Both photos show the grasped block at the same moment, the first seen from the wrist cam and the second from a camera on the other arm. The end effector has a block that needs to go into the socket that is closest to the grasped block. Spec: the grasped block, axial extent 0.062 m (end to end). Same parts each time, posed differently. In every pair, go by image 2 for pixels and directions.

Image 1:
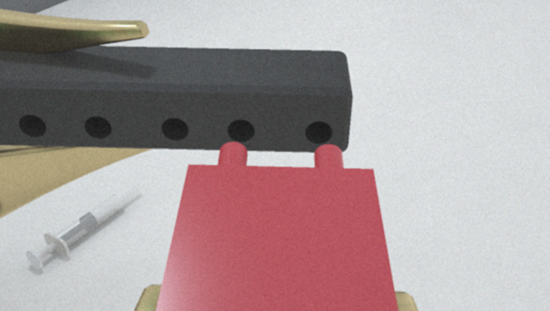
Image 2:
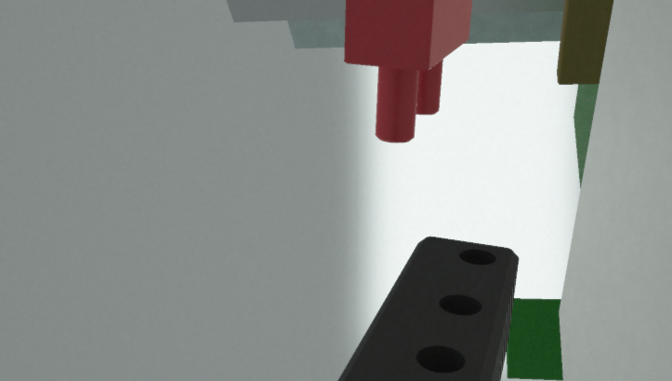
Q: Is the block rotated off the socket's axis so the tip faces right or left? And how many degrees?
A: 0 deg
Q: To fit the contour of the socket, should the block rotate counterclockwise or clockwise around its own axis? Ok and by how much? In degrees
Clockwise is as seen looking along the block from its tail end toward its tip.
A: 0 deg
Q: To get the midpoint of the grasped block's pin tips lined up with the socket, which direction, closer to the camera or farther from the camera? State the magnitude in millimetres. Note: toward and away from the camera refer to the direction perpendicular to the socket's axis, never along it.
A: closer, 3 mm
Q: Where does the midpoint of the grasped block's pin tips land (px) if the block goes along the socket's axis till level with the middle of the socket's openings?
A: [400, 266]

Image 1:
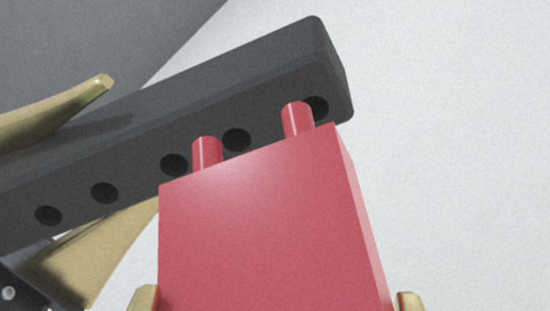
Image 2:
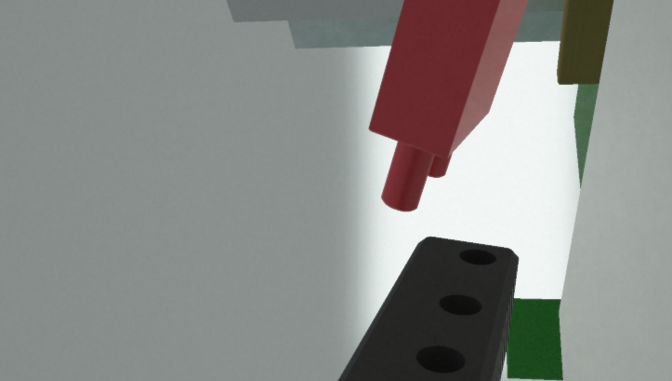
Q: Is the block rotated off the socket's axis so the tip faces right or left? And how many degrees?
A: left, 13 deg
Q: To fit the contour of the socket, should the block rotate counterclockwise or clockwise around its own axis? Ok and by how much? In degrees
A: counterclockwise, 2 deg
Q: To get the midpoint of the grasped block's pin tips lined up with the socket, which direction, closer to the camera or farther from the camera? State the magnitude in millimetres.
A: closer, 1 mm
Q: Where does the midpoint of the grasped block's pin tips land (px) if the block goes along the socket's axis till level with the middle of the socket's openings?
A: [409, 270]

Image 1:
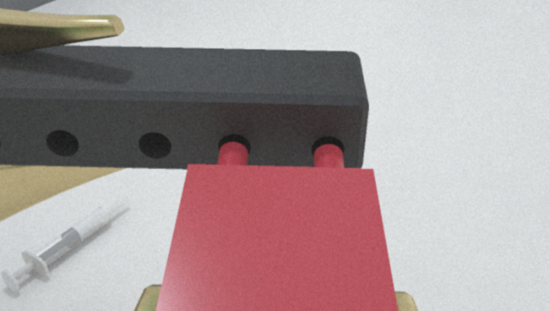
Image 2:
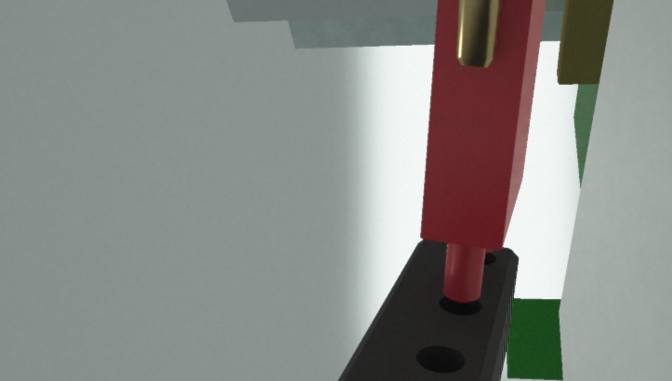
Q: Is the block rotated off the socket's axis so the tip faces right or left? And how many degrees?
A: 0 deg
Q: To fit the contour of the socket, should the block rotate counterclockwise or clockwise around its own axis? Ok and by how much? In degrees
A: 0 deg
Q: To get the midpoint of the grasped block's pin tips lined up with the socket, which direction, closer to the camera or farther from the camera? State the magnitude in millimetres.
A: 0 mm
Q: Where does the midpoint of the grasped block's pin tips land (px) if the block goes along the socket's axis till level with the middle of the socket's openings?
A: [469, 279]

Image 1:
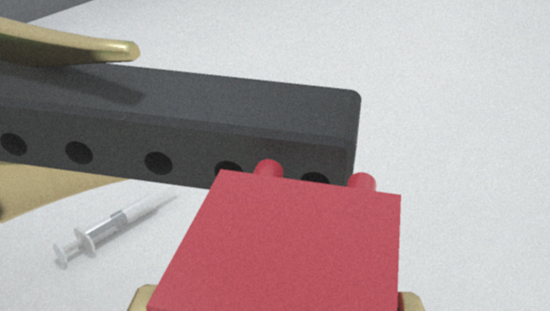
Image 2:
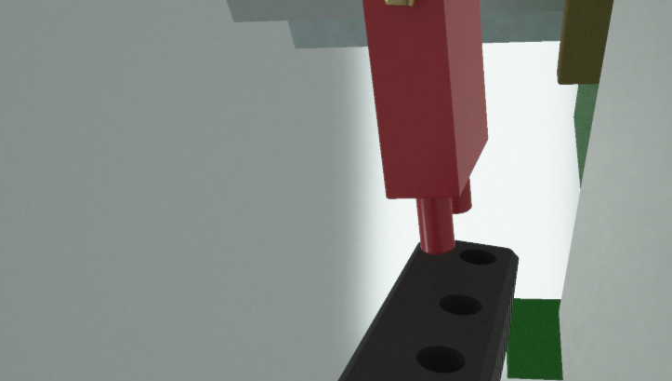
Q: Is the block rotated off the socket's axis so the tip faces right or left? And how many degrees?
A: right, 10 deg
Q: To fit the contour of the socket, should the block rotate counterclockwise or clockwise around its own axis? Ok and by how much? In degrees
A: 0 deg
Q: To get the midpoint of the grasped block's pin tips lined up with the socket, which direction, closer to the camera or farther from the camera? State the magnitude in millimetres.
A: closer, 13 mm
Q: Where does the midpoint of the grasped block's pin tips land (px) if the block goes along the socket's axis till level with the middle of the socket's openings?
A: [446, 251]

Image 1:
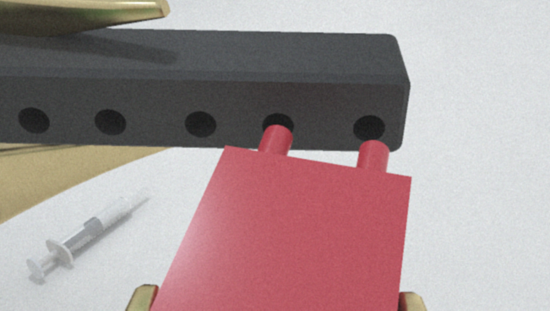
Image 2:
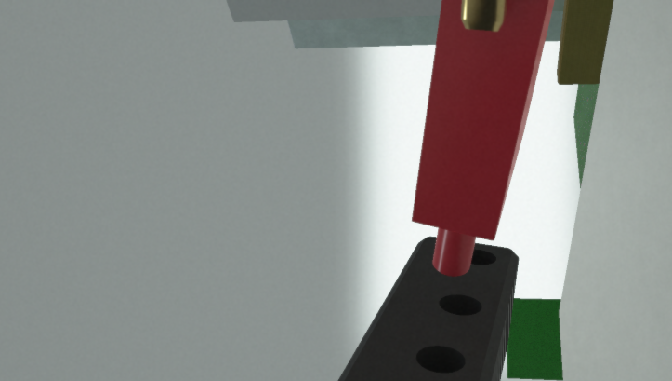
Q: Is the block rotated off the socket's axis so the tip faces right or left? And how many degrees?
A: left, 4 deg
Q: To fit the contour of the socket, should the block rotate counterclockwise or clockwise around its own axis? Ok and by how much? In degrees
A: 0 deg
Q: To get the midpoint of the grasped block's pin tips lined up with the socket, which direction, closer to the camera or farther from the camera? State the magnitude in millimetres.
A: 0 mm
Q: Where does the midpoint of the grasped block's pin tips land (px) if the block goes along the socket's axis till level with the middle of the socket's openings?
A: [458, 276]
